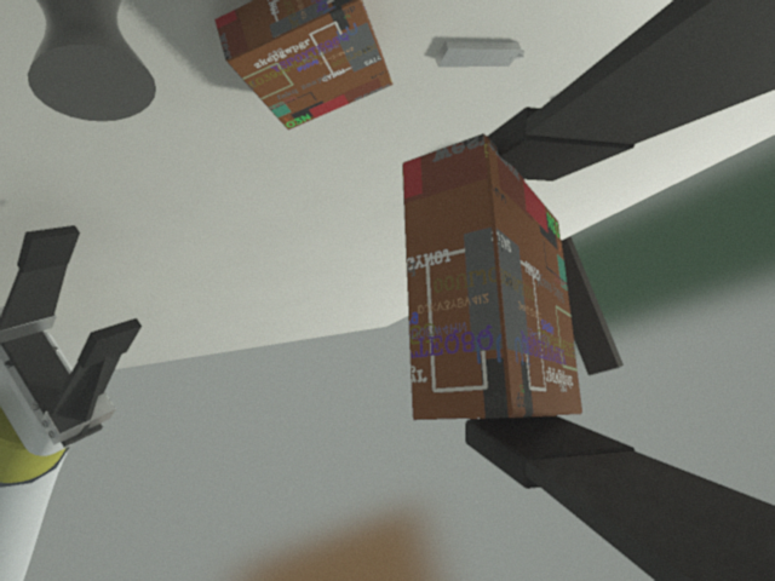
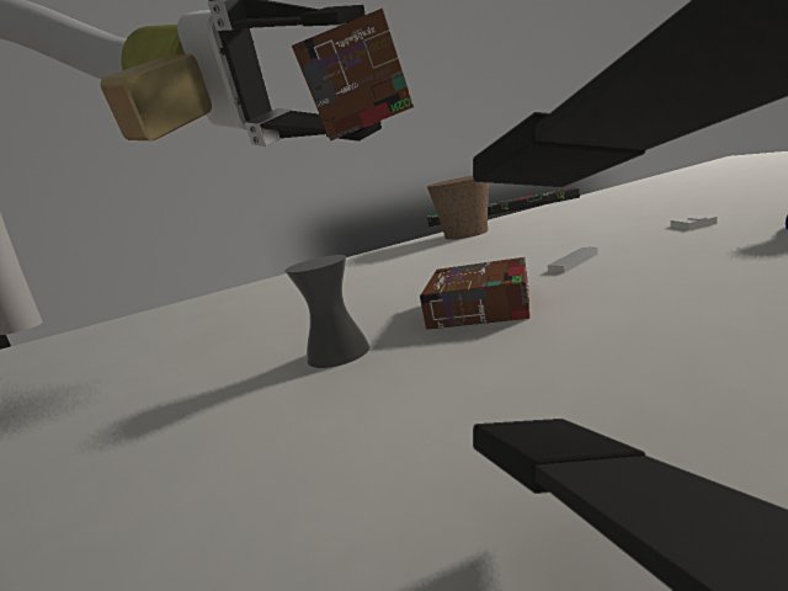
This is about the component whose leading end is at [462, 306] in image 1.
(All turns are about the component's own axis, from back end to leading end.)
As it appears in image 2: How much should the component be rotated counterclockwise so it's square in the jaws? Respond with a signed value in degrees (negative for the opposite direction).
-10.9
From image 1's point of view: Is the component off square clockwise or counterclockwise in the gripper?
Clockwise
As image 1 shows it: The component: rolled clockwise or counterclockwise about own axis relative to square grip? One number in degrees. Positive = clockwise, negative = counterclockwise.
10.9
